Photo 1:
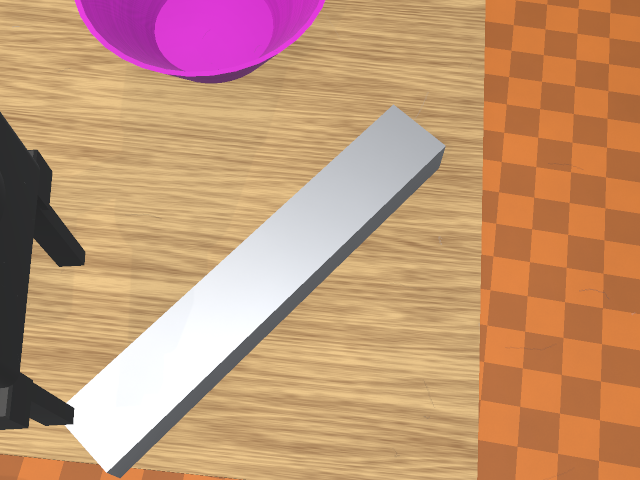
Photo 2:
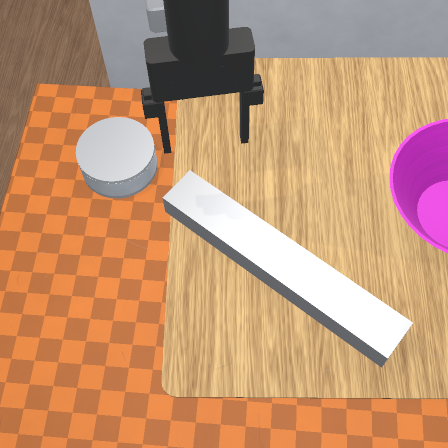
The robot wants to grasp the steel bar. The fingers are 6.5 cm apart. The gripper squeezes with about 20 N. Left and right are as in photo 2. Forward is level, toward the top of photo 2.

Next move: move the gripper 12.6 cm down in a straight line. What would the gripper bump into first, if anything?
The steel bar
